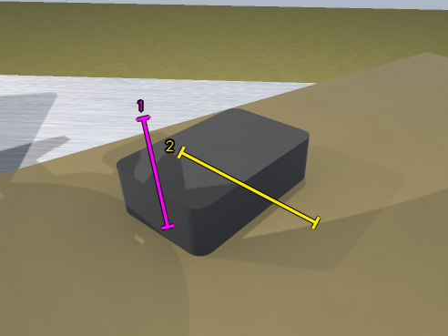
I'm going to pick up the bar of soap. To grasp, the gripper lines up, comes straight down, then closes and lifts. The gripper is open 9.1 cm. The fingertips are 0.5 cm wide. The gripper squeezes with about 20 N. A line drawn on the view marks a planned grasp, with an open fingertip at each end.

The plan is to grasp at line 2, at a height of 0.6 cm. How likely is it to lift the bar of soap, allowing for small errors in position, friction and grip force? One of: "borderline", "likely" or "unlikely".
likely
